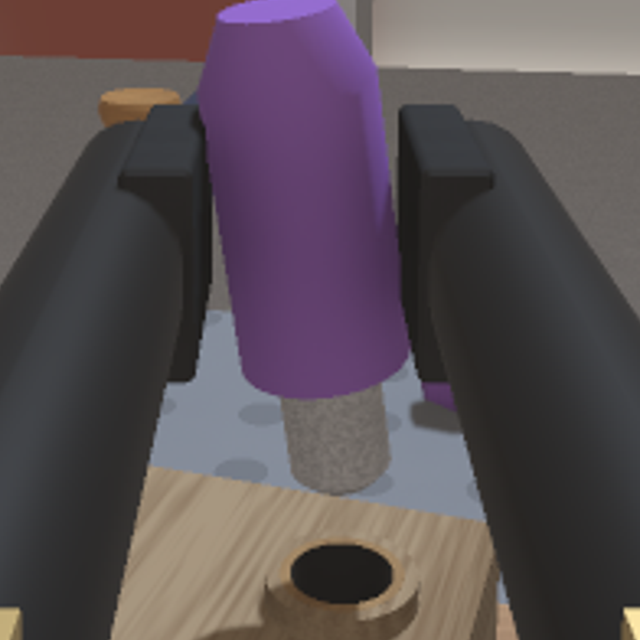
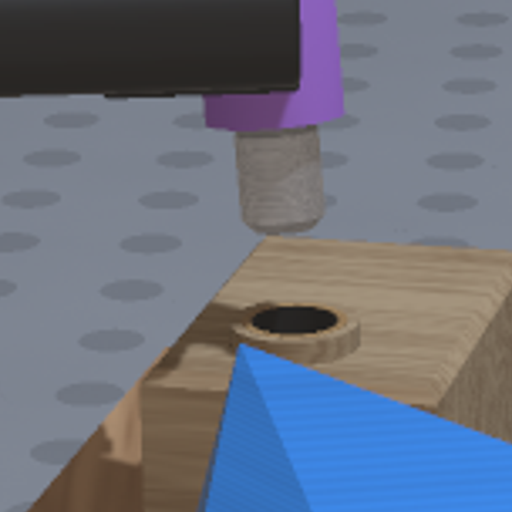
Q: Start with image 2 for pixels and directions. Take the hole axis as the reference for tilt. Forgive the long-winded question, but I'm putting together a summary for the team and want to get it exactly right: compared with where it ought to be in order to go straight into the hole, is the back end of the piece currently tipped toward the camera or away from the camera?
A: Away

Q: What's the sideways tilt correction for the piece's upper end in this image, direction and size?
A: Right, 4°

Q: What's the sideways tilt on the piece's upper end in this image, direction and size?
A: Left, 4°

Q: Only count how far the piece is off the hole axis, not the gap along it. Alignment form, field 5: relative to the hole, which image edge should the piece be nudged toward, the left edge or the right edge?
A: Right edge

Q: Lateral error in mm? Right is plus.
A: -1.0 mm

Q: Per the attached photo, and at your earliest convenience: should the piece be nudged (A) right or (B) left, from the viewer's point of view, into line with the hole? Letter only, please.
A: A
